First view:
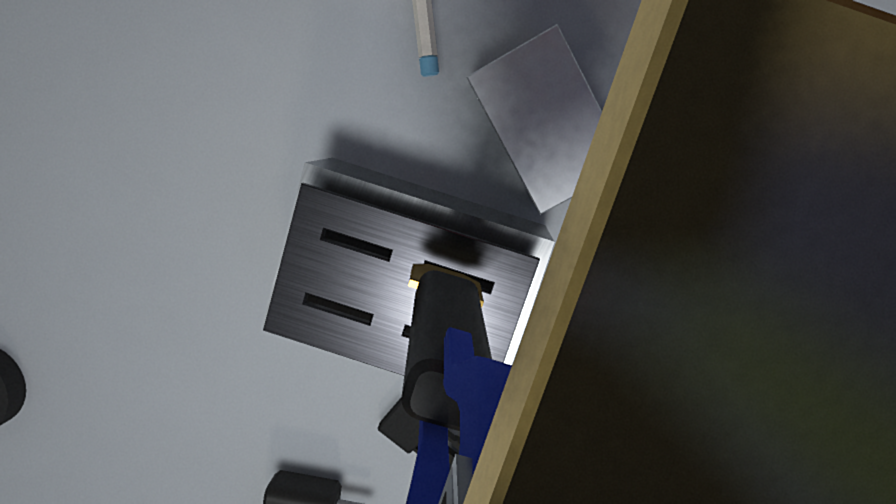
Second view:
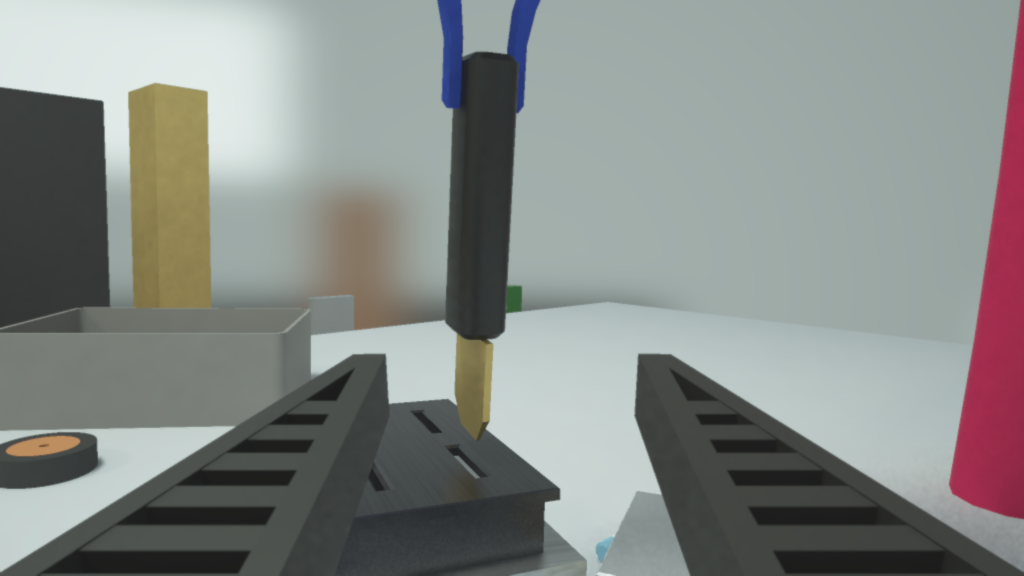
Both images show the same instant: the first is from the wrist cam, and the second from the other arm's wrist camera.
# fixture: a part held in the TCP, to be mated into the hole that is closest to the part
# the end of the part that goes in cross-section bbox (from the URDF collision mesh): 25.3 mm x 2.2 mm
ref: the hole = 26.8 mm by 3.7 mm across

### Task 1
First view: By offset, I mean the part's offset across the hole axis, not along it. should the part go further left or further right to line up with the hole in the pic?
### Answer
further right
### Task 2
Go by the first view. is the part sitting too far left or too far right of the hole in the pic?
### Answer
too far left
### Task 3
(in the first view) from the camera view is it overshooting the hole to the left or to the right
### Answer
to the left
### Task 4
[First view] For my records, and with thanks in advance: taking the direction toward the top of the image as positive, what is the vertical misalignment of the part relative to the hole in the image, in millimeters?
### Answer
+4.1 mm
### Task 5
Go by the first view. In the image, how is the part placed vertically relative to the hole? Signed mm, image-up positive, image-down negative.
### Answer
+4.1 mm
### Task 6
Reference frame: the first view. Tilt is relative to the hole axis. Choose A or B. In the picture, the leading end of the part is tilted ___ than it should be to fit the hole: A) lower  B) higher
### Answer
B
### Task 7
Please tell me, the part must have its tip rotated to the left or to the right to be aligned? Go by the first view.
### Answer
To the right.
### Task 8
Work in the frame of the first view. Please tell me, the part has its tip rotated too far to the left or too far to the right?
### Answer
Too far to the left.
